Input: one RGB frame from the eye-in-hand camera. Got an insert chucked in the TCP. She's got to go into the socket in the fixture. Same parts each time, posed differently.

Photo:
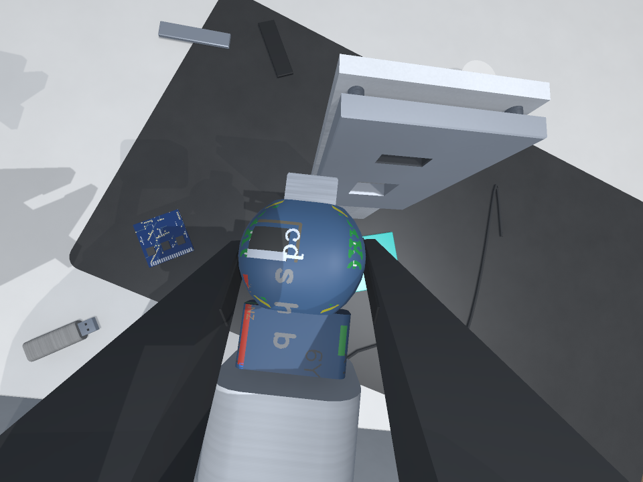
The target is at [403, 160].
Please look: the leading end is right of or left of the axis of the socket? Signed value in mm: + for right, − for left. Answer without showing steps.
-33
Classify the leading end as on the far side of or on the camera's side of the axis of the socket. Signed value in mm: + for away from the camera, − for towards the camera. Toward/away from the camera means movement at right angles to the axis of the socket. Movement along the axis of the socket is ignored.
-8
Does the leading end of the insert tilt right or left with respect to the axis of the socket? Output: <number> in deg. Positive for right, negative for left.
4
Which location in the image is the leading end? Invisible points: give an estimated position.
[313, 178]
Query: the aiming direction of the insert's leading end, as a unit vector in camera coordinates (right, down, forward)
[0.11, -0.99, 0.11]

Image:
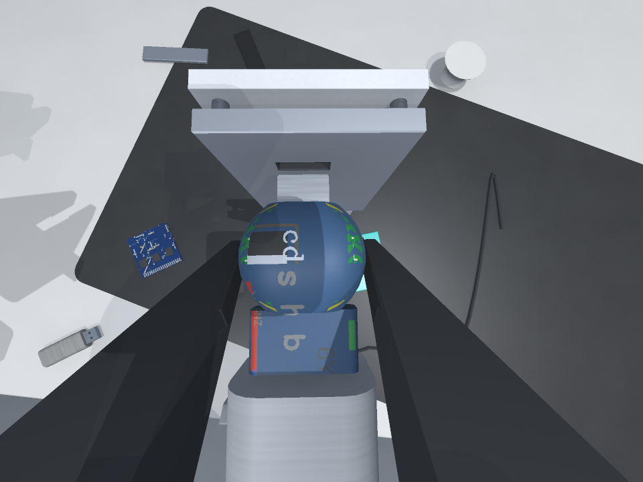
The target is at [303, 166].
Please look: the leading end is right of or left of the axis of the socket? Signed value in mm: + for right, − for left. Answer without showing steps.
0
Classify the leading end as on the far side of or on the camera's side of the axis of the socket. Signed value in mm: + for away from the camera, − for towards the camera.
0
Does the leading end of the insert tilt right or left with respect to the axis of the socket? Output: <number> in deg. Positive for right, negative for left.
0
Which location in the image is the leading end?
[303, 177]
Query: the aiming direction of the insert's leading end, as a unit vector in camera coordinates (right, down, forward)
[-0.01, -1.00, 0.10]

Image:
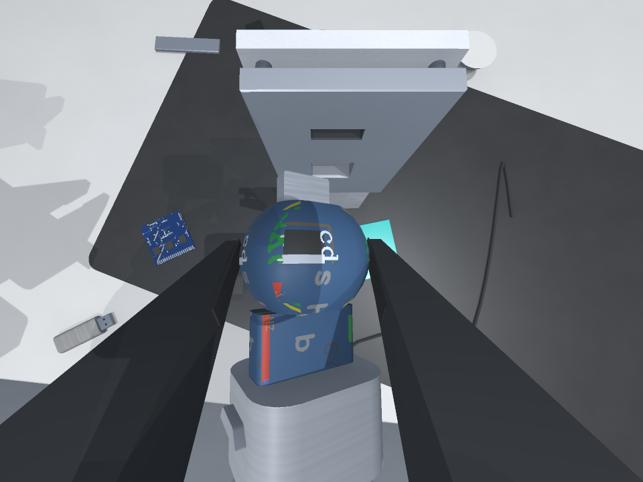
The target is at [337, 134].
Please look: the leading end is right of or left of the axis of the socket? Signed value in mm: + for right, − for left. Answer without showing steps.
-12
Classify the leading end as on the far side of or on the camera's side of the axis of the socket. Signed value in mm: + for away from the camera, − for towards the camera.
-1
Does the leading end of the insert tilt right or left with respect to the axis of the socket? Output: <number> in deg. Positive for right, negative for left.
0
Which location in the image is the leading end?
[303, 177]
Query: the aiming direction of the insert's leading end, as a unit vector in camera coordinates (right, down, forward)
[-0.01, -1.00, 0.10]

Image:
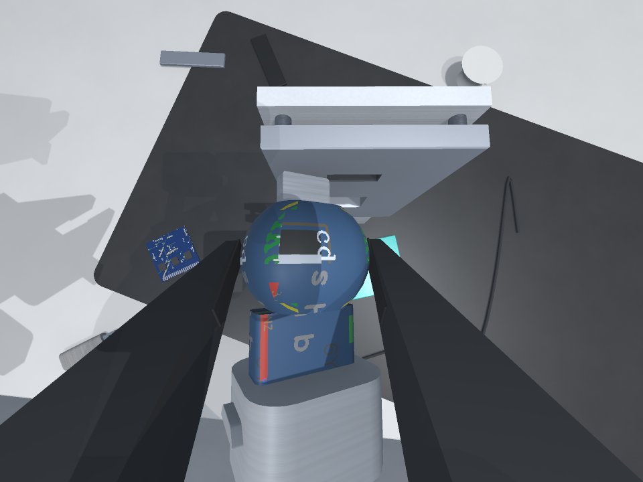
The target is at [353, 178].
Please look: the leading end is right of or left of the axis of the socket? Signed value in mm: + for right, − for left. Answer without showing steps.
-18
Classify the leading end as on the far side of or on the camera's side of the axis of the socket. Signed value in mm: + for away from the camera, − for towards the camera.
-2
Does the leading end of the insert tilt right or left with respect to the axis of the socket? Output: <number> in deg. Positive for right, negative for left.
0
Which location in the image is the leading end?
[303, 177]
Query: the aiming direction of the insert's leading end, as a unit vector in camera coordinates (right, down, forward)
[-0.01, -1.00, 0.10]

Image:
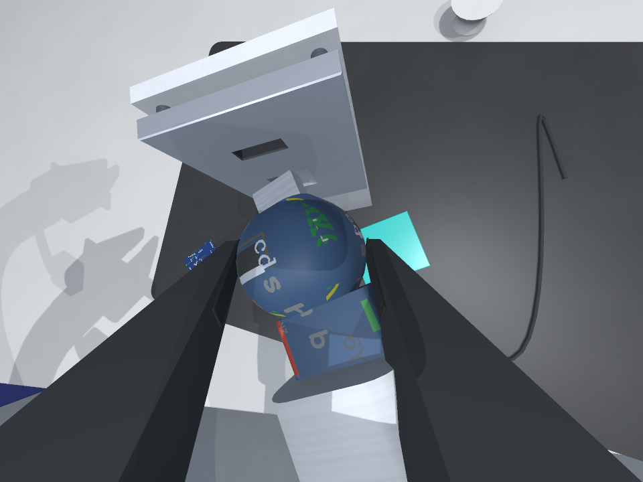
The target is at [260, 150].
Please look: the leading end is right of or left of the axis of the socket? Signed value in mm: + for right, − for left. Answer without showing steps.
4
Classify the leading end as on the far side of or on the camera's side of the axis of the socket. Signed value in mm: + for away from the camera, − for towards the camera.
1
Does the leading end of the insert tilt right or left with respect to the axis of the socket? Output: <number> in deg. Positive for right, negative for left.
-13
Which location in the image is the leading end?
[275, 184]
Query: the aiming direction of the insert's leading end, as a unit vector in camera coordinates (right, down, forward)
[-0.38, -0.91, 0.18]

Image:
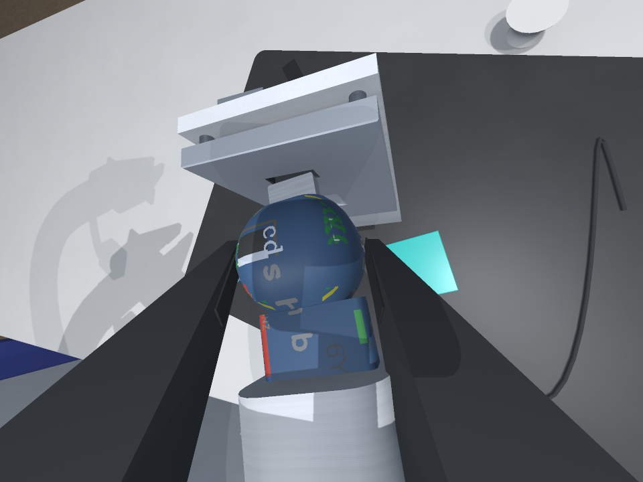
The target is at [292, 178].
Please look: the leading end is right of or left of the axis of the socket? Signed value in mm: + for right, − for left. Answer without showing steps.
0
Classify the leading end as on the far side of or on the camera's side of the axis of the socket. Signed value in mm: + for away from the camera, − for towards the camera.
0
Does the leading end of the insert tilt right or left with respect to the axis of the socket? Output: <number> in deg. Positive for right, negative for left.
-6
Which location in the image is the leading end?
[292, 182]
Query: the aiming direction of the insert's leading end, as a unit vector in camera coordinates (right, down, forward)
[-0.17, -0.95, 0.26]
